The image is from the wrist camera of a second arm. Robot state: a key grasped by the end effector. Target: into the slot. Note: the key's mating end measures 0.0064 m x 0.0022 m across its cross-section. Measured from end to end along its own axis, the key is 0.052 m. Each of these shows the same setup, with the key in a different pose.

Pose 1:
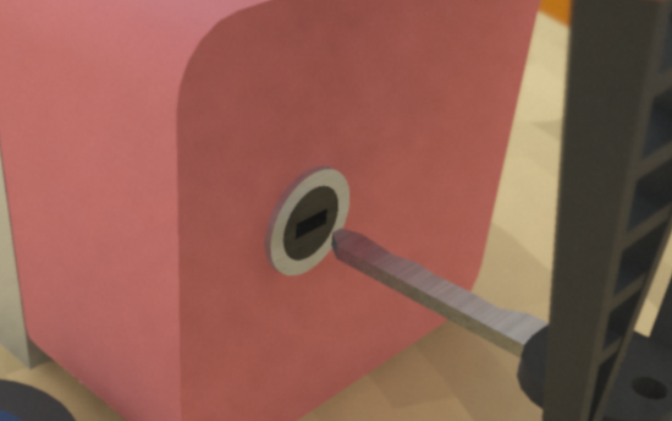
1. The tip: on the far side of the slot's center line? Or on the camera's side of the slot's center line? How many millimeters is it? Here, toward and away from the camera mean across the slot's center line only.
0 mm
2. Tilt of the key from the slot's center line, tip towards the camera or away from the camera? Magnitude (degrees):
0°
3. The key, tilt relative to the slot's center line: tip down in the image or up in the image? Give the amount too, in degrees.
0°
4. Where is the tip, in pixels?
(336,236)
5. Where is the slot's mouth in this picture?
(311,223)
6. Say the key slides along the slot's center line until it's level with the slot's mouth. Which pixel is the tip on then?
(311,223)

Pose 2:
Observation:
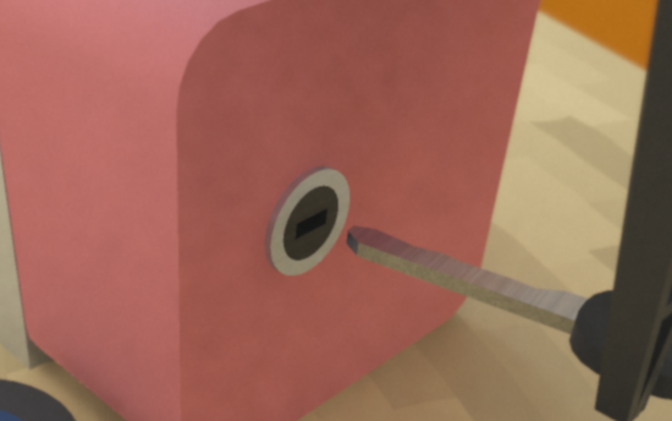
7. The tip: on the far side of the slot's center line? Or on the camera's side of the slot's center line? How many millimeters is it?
0 mm
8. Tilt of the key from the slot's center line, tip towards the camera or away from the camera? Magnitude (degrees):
Towards, 9°
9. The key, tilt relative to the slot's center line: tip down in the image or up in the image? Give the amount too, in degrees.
Down, 7°
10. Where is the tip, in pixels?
(350,234)
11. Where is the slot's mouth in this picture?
(311,223)
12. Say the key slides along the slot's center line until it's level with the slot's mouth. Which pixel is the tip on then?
(313,215)

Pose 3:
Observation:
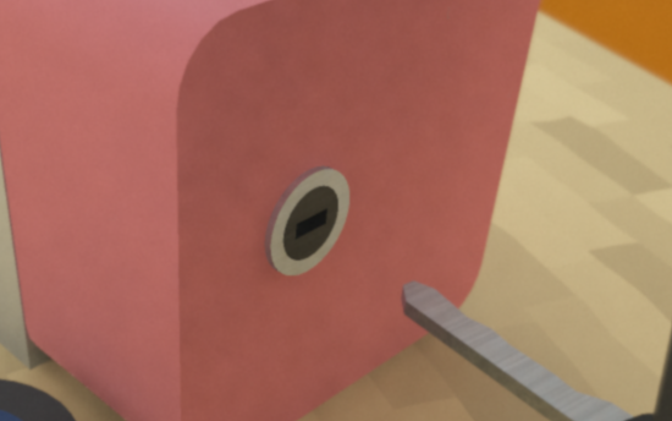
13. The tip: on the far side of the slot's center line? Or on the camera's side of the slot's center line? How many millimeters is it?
Camera's side, 2 mm
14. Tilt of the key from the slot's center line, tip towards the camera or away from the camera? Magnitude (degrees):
Away, 7°
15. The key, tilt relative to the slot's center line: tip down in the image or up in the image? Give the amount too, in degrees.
Up, 6°
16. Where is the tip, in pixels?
(407,289)
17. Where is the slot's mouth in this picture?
(311,223)
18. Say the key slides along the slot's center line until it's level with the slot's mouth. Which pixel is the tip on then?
(297,230)

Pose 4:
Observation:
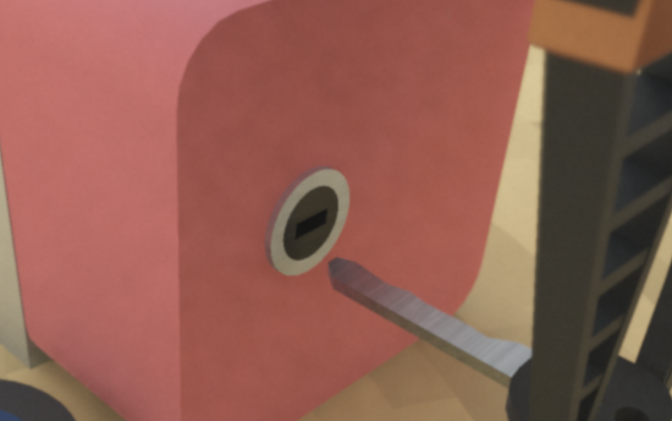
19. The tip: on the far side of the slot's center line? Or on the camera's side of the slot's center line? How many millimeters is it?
Far side, 4 mm
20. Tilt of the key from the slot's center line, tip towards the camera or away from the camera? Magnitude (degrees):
0°
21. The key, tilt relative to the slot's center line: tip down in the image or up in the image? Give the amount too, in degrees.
0°
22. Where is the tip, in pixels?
(332,265)
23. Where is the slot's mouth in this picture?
(311,223)
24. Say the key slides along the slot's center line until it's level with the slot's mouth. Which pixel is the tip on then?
(311,253)

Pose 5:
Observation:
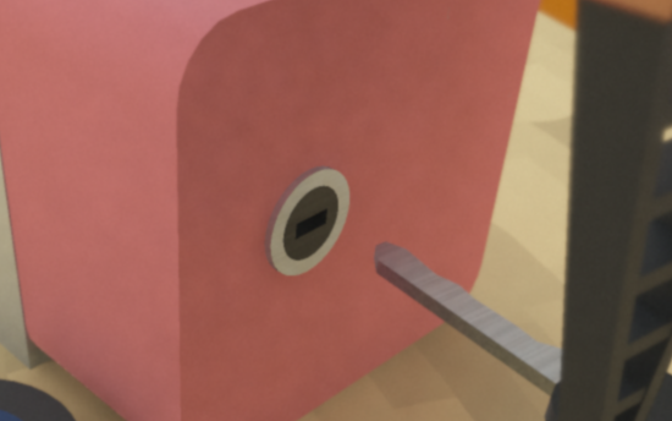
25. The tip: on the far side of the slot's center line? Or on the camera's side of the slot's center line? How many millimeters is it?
Camera's side, 1 mm
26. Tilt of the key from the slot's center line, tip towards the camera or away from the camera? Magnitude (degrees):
Away, 7°
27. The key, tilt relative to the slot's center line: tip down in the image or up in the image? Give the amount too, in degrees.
Up, 6°
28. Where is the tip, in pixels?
(379,249)
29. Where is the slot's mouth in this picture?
(311,223)
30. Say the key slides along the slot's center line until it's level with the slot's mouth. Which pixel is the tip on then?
(312,214)
